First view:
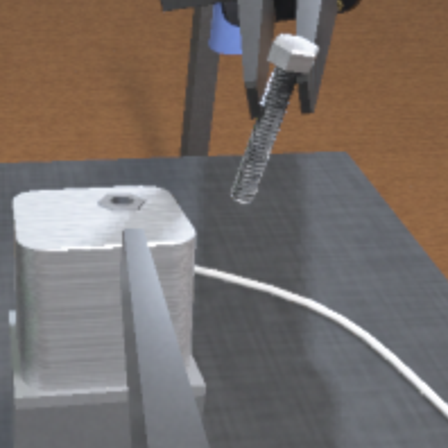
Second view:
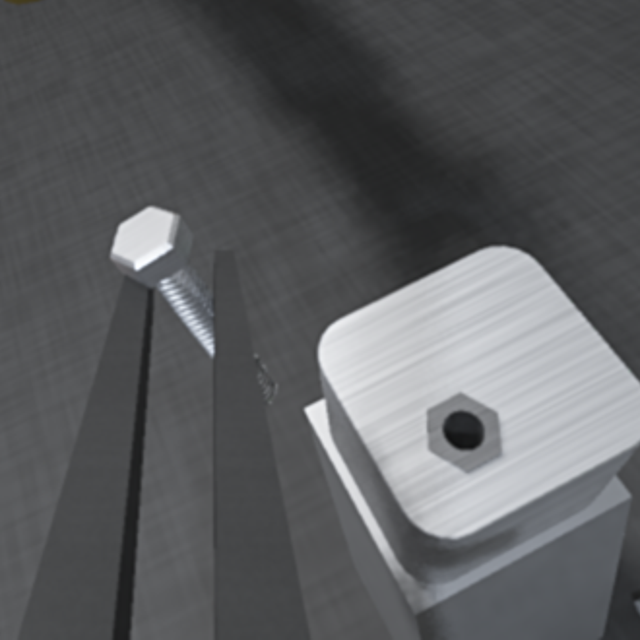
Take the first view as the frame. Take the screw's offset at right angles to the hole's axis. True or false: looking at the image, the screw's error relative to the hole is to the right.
True
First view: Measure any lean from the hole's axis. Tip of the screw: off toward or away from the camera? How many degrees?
Away, 12°
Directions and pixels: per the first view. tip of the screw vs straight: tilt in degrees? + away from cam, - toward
+12°
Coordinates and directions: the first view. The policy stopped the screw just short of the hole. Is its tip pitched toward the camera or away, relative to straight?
Its tip is pitched away from the camera.
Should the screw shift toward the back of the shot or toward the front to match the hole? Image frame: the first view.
Toward the back
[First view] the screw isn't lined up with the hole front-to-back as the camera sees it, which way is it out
forward, toward the camera
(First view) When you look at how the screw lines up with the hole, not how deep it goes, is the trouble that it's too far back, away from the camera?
No
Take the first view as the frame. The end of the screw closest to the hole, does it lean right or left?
It leans left.
